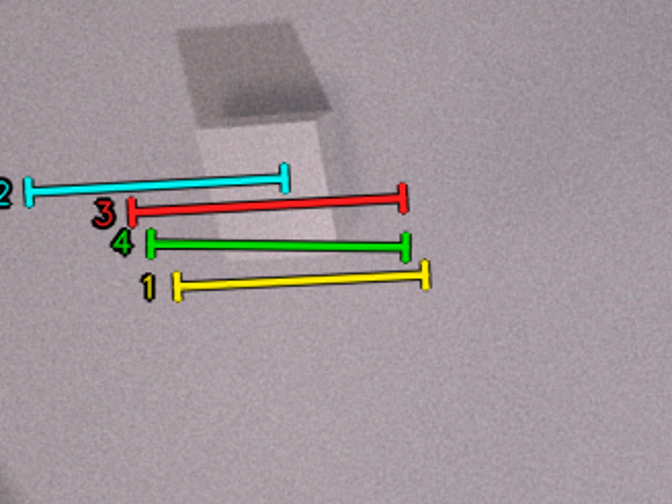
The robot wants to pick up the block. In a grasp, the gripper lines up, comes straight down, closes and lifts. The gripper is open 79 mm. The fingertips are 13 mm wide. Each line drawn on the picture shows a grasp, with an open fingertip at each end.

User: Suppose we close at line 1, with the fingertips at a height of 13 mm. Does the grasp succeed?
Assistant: No.
